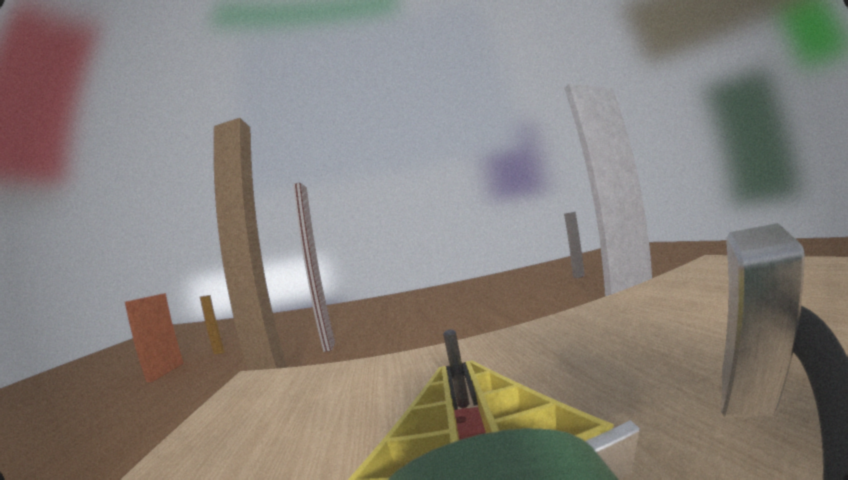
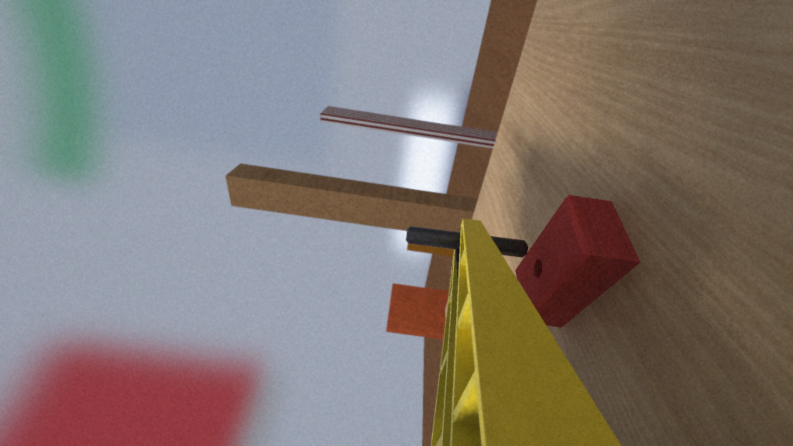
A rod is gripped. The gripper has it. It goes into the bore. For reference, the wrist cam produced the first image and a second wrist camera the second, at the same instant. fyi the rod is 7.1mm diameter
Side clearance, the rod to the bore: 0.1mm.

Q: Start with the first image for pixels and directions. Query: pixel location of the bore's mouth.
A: [460, 419]
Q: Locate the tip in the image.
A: [464, 406]
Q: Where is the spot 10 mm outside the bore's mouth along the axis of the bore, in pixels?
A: [457, 405]
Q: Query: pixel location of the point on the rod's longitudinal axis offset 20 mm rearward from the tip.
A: [458, 377]
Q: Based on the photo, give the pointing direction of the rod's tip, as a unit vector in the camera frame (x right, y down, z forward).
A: [0.20, 0.98, 0.00]
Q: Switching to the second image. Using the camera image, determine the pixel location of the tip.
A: [525, 249]
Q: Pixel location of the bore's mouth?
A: [537, 268]
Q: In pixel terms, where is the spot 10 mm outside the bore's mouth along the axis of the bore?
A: [513, 265]
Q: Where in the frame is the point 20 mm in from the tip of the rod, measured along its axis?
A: [476, 243]
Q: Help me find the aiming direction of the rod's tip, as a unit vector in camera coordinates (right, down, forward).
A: [0.99, 0.12, 0.01]
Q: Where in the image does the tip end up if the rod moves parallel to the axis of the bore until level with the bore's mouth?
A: [537, 250]
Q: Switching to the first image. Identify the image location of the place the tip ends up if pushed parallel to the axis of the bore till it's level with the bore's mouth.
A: [465, 412]
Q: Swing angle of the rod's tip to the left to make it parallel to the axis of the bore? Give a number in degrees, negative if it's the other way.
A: +1.7
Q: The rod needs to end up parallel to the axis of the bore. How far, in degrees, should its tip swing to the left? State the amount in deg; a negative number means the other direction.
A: +1.7
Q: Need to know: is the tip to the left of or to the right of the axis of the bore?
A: Right
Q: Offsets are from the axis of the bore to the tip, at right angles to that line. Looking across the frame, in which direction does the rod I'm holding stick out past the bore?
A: To the right.
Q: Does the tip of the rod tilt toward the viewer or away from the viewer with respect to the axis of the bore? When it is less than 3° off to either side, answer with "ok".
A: ok
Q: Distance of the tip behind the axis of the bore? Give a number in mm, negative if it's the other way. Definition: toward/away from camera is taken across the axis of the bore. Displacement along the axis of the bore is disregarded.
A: +6.4
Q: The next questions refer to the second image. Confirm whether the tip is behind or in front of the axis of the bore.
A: Behind
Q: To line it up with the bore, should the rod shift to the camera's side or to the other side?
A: the camera's side
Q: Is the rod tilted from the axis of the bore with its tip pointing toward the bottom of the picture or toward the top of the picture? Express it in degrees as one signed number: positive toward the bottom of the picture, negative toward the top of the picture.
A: -1.1
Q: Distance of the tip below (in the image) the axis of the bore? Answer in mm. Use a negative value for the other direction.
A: -7.0
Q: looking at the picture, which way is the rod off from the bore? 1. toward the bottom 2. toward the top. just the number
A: 2
